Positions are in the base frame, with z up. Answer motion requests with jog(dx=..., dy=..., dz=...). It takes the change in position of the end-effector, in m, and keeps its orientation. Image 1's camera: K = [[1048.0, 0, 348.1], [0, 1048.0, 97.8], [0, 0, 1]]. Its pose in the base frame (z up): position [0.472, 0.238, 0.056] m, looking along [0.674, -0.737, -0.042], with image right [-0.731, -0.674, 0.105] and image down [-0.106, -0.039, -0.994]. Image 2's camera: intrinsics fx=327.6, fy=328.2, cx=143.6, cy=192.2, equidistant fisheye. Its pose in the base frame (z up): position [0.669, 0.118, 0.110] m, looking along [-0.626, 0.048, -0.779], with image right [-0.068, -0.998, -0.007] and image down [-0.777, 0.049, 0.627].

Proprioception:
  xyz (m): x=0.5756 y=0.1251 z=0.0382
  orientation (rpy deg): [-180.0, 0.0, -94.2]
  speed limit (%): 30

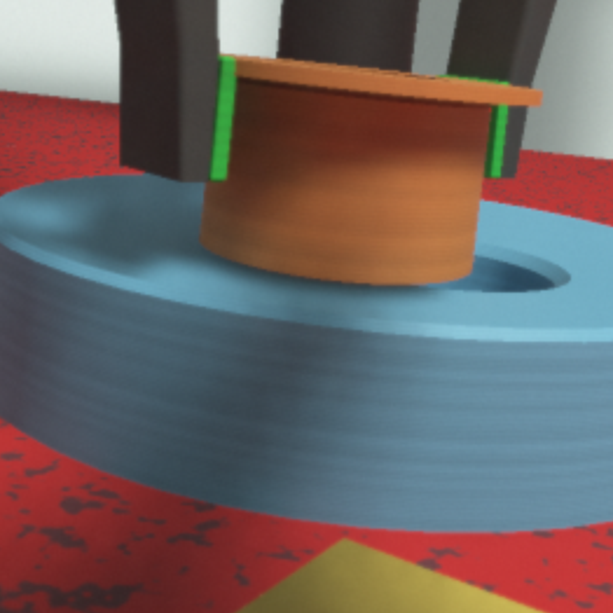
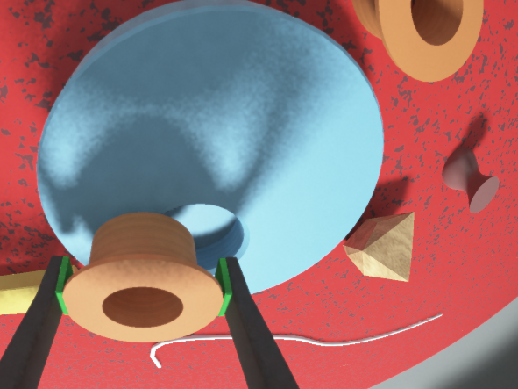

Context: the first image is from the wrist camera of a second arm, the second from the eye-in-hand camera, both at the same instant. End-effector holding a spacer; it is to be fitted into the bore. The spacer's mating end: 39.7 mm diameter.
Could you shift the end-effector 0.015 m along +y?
jog(dx=0.0000, dy=0.0150, dz=0.0000)
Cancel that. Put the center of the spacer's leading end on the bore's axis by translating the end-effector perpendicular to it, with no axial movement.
jog(dx=-0.0017, dy=-0.0204, dz=0.0000)
